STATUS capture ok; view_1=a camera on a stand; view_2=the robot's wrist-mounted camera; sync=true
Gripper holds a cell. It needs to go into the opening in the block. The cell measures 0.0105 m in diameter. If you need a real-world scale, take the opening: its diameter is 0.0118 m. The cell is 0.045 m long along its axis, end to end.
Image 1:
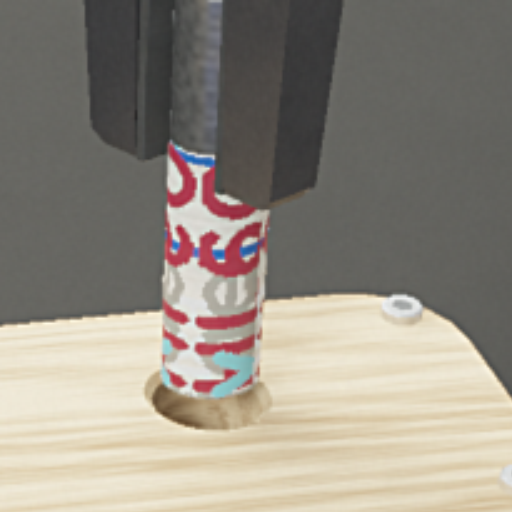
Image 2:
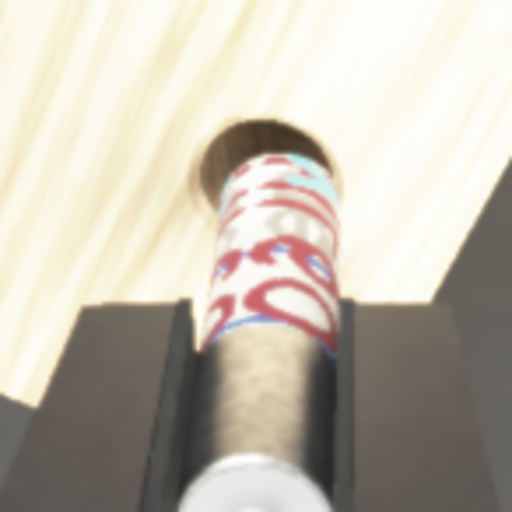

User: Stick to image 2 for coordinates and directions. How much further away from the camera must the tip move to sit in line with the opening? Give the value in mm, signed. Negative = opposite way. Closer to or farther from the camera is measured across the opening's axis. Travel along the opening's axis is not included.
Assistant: -1.0
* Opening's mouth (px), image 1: (207, 395)
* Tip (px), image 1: (209, 378)
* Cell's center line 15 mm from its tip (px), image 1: (215, 249)
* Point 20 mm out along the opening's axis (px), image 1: (232, 229)
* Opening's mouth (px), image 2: (264, 185)
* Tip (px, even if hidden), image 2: (281, 206)
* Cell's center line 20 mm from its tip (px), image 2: (271, 329)
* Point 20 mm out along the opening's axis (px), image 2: (221, 304)
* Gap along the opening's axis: 0.7 mm
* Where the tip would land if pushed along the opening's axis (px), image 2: (283, 202)
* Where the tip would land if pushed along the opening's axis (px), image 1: (208, 384)
